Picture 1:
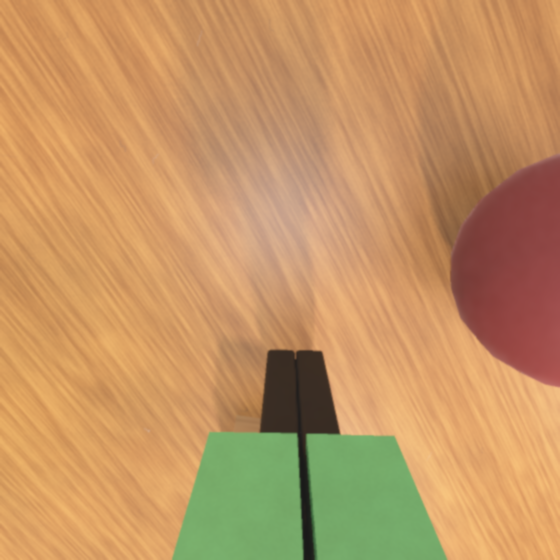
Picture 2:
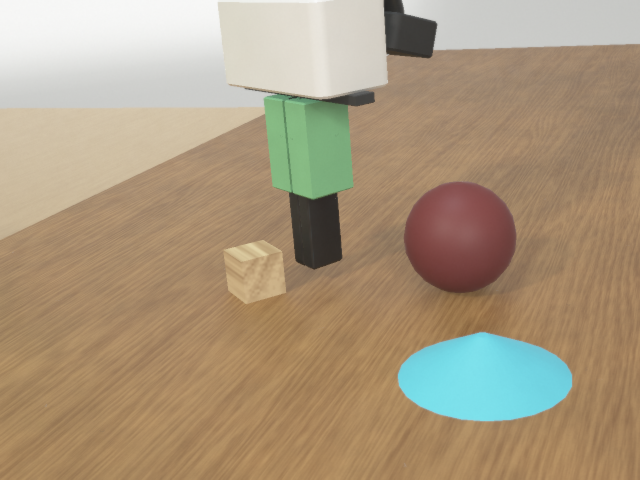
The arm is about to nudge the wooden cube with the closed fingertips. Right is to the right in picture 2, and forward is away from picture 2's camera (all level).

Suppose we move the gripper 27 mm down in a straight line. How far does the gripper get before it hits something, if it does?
About 11 mm
